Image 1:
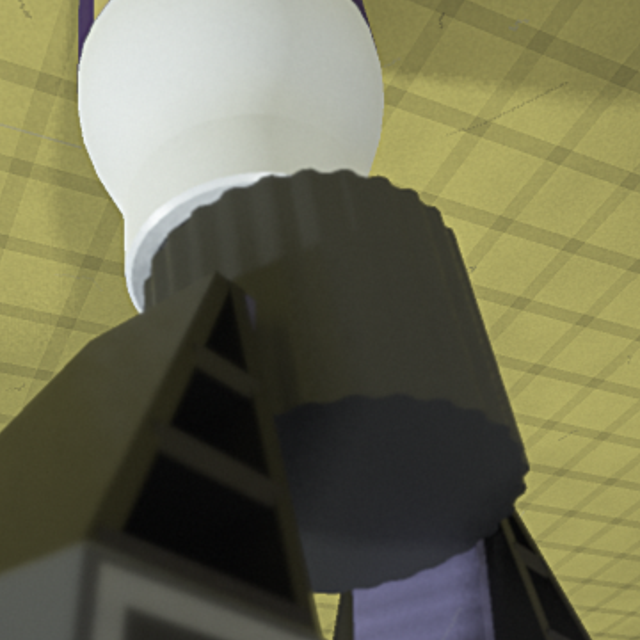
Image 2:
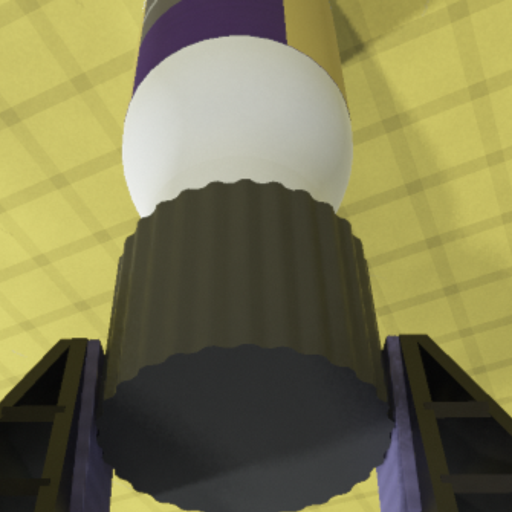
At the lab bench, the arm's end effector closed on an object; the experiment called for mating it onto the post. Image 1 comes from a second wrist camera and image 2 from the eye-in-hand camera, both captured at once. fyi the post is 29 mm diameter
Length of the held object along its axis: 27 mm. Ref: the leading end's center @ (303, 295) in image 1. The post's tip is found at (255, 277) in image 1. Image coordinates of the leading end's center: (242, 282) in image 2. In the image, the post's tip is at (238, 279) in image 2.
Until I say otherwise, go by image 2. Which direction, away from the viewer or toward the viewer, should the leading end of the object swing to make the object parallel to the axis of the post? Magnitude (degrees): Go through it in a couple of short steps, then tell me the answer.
If it were straight, the object would be seen about 44° from end-on
It's seen about 43° from end-on
Its rear end leans 44 - 43 = 1° toward the viewer, so its leading end points away from the viewer
Answer: Toward, 1°
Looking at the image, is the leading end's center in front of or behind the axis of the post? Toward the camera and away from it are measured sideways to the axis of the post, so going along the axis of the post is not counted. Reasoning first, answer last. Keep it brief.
Image 2: leading end at (242, 282), post at (238, 279)
Image 1: leading end at (303, 295), post at (255, 277)
Let g be the gap along the axis, d the offset away from image 2's camera, and s the offset to the right in image 2
s ≈ 0.5 mm
In image 2 it looks 0.3 mm out along the axis: 0.69 g + 0.72 d = 0.3
In image 1 it looks 4.8 mm across the axis (right is positive): -0.81 d + 0.59 s = 4.8
Solving: g = 6.2 mm, d = -5.6 mm
Answer: In front
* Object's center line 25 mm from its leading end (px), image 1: (339, 492)
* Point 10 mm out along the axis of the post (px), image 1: (264, 344)
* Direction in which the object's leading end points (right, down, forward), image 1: [-0.12, -0.79, 0.60]
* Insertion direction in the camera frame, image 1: [-0.12, -0.80, 0.59]
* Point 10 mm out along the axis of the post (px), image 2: (238, 329)
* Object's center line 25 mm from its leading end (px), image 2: (243, 430)
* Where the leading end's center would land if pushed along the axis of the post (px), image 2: (241, 251)
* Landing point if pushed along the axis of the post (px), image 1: (296, 253)
